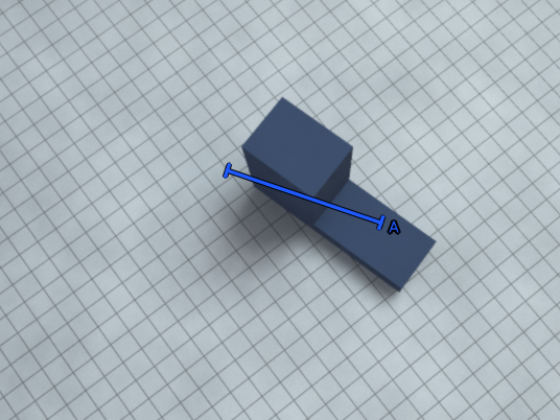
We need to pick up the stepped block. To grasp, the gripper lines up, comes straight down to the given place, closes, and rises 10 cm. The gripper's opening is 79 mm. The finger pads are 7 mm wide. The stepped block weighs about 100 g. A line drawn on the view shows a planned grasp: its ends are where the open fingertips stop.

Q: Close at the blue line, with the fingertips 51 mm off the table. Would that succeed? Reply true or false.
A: false
